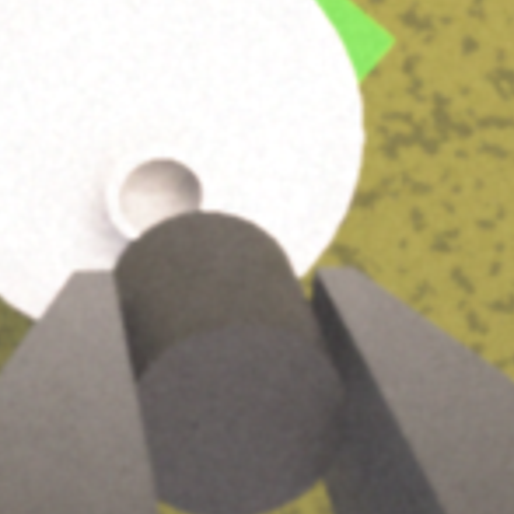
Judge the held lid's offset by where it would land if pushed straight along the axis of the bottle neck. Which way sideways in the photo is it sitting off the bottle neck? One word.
right

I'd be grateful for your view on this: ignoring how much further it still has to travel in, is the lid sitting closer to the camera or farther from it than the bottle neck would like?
closer

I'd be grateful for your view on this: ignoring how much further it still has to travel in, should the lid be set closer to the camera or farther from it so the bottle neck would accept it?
farther
